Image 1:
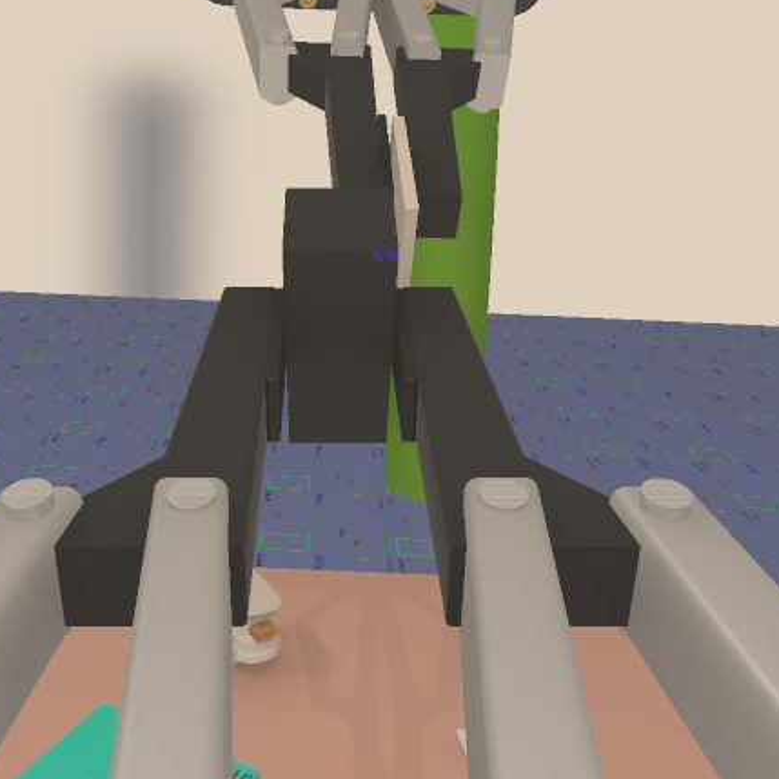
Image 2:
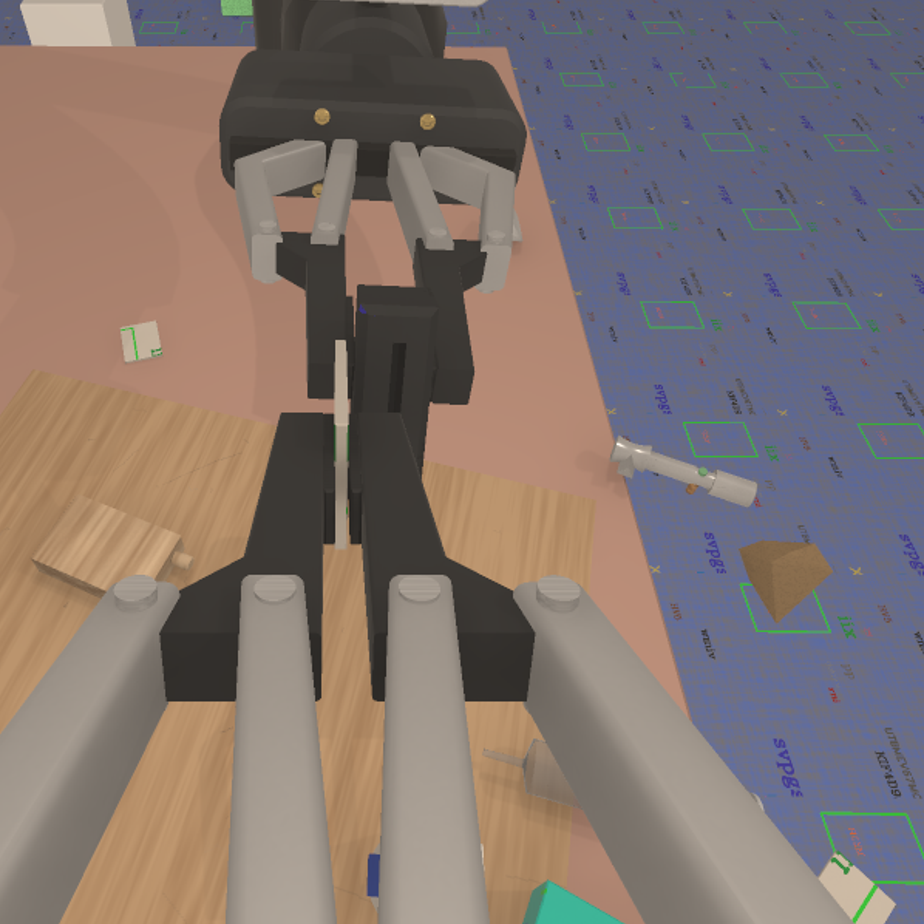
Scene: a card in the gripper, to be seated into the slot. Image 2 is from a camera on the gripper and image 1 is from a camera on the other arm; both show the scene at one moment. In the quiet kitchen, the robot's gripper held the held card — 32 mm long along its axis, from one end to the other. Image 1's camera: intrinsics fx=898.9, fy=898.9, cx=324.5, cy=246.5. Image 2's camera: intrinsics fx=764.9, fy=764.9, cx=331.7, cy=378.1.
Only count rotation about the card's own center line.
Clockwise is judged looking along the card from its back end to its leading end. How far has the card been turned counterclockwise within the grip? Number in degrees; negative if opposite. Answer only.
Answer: 0.0

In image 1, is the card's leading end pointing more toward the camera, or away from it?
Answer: Toward
